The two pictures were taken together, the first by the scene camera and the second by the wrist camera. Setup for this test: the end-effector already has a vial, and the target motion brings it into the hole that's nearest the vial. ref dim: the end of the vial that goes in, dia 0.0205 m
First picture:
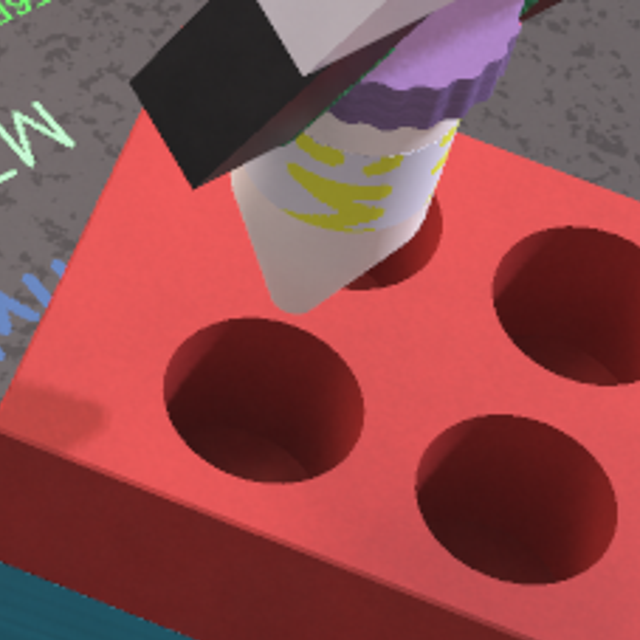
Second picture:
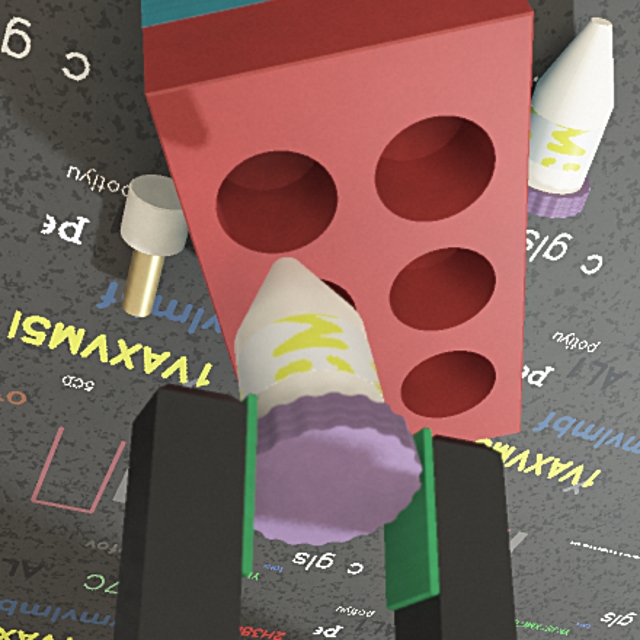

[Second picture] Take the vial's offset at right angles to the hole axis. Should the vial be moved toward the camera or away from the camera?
away from the camera
